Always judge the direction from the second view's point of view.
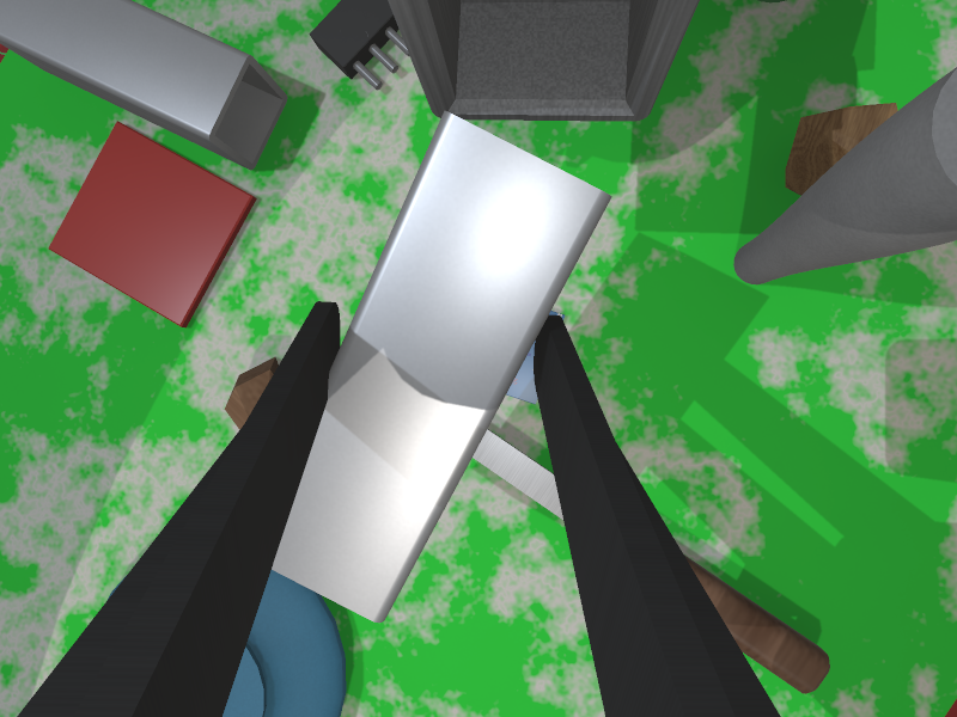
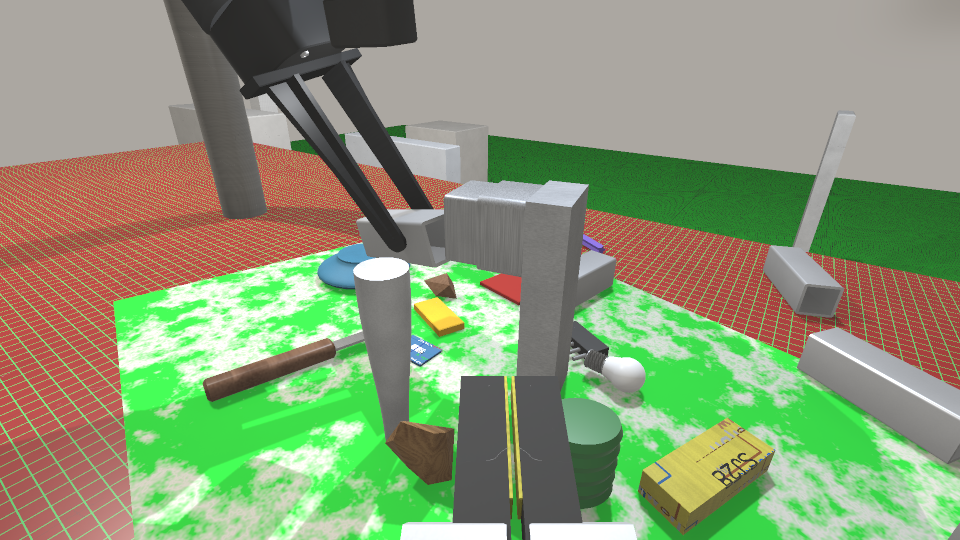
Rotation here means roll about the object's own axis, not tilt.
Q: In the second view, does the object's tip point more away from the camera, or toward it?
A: toward

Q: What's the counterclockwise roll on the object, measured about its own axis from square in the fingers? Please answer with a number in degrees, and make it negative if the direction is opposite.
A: -11
